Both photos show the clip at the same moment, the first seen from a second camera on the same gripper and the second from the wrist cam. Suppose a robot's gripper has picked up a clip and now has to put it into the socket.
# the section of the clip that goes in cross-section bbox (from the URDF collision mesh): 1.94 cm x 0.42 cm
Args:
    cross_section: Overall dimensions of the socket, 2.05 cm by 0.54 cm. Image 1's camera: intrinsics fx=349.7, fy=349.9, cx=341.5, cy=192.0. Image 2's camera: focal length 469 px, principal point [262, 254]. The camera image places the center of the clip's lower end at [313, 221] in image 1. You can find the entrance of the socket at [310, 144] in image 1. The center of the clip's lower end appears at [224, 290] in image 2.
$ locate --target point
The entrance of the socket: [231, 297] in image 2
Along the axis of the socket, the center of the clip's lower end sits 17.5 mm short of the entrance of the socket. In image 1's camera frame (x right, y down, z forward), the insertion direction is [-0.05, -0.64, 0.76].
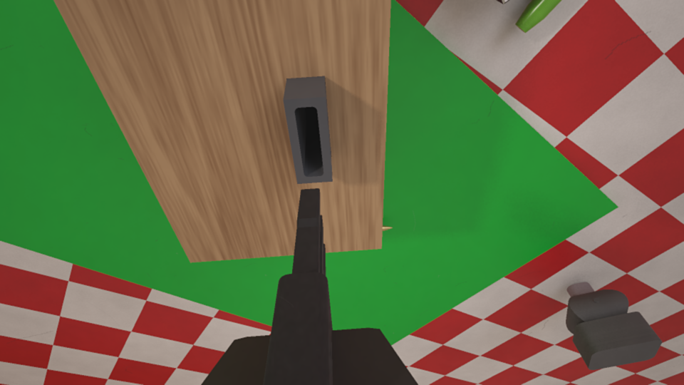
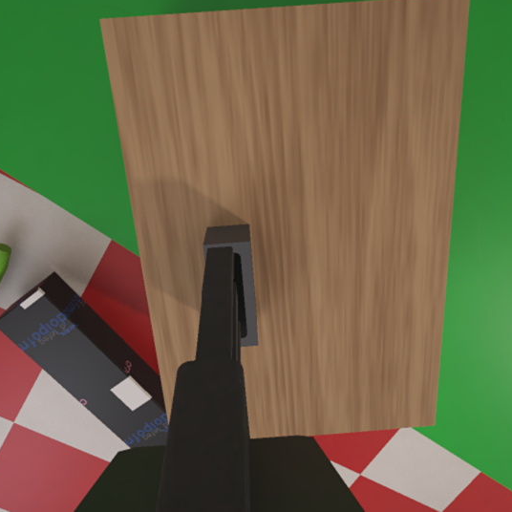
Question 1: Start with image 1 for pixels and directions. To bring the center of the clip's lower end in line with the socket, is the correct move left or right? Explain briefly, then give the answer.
Tip at [313, 221], socket at [310, 144]
Gap along the axis ≈ 17.5 mm
Pushed straight in, it lands at [314, 175]
Its miss has a component of 4.8 px right
Scale that way ≈ 3.82 px/mm
Offset = 4.8 / 3.82 = 1.3 mm
Final answer: left

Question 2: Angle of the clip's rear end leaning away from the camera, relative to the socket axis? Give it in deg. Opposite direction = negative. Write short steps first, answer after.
Tip at [313, 221]
30 mm back along its center line: [309, 329]
If it were straight, that would be at [312, 347]
The difference has a component of 15.3 px toward the camera
At about 3.03 px/mm, that's 15.3 / 3.03 = 5.0 mm
Its rear end leans asin(5.0 / 30) = 10° that way, so its tip points away from the camera
Final answer: -10

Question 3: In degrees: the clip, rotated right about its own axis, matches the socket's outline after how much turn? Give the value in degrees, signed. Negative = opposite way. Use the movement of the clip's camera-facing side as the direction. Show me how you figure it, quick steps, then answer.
Across its tip, its midline runs from [304, 221] to [322, 220]
Matched to the socket, that would run from [304, 221] to [322, 220]
So it's rolled about 0°
Final answer: 0

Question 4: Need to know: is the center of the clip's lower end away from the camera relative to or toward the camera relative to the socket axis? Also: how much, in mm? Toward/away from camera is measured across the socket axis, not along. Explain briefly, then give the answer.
Image 1: tip at [313, 221], socket at [310, 144]
Image 2: tip at [224, 290], socket at [231, 297]
Let g be the gap along the axis, d the offset away from image 1's camera, and s the offset to the right in image 1
s ≈ 1.3 mm
In image 1 it looks 17.7 mm out along the axis: 0.54 g + 0.84 d - 0.01 s = 17.7
In image 2 it looks -1.1 mm out along the axis: 0.44 g - 0.9 d + 0.01 s = -1.1
Solving: g = 17.5 mm, d = 9.8 mm
Final answer: away, 9.8 mm

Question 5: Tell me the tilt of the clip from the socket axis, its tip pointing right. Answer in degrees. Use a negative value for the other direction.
1
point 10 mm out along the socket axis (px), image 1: [309, 167]
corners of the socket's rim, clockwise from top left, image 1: [294, 107], [316, 106], [324, 175], [304, 177]
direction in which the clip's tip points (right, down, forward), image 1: [-0.05, -0.51, 0.86]
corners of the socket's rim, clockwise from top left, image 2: [214, 254], [240, 252], [247, 337], [224, 339]
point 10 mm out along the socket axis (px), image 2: [230, 320]
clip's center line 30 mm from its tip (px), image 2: [219, 435]
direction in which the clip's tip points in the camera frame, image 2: [-0.05, -0.51, 0.86]
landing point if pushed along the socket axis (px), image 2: [227, 254]
